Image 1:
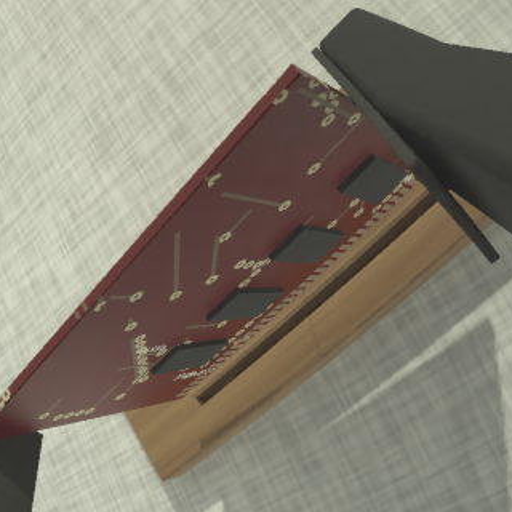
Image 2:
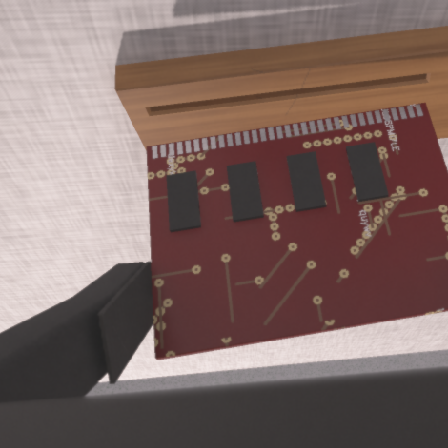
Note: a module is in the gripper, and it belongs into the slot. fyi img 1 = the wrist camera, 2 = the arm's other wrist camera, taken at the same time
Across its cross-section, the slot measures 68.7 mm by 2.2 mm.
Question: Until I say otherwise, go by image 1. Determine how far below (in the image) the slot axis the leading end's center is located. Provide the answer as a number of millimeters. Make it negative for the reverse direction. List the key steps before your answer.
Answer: Leading end at (299, 288), slot at (316, 300)
Gap along the axis ≈ 8.1 mm
Pushed straight in, it lands at (317, 290)
Its miss has a component of 10.4 px up in the image
Scale that way ≈ 5.34 px/mm
Offset = 10.4 / 5.34 = 1.9 mm
=> -1.9
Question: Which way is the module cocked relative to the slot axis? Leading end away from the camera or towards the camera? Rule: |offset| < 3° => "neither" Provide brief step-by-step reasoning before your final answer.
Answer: If it were straight, the module would be seen about 25° from end-on
It's seen about 26° from end-on
Its tail end leans 26 - 25 = 1° away from the camera, so its leading end points towards the camera
=> neither
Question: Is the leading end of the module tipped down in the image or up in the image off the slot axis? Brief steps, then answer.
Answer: Leading end at (299, 288)
50 mm back along its center line: (109, 293)
If it were straight, that would be at (114, 271)
The difference has a component of 22.4 px down in the image
At about 8.48 px/mm, that's 22.4 / 8.48 = 2.6 mm
Its tail end leans asin(2.6 / 50) = 3° that way, so its leading end points up in the image
=> up
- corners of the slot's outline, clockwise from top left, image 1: (196, 396), (445, 175), (453, 185), (201, 404)
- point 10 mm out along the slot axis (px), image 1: (293, 299)
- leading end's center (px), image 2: (287, 125)
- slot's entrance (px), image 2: (288, 94)
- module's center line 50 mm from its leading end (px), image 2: (322, 319)
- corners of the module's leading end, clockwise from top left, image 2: (151, 145), (420, 102), (419, 106), (153, 148)
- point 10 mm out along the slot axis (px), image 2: (293, 127)
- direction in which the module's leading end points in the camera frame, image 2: [-0.16, -0.87, 0.47]
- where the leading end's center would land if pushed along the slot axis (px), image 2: (283, 99)
